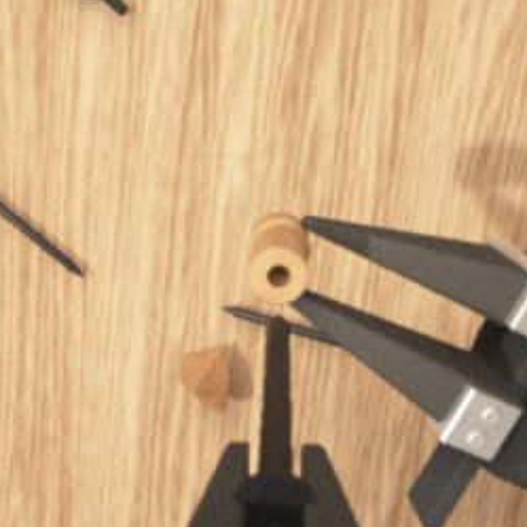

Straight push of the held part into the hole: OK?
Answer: Yes. It's lined up and straight, so push it straight in.
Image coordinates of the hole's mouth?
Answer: (278, 276)
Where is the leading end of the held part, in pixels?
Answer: (278, 315)
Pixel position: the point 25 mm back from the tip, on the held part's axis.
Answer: (277, 364)
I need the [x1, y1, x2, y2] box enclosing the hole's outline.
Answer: [266, 264, 291, 288]
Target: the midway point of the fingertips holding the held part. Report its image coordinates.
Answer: (275, 454)
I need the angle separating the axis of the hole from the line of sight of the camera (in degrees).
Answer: 17
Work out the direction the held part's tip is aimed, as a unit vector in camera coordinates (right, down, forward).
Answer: [0.04, -0.28, 0.96]
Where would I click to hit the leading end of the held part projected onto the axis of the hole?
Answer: (278, 315)
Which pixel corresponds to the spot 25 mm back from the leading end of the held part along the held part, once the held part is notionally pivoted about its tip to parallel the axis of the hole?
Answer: (277, 364)
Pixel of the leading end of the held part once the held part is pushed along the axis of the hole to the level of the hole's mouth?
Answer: (278, 276)
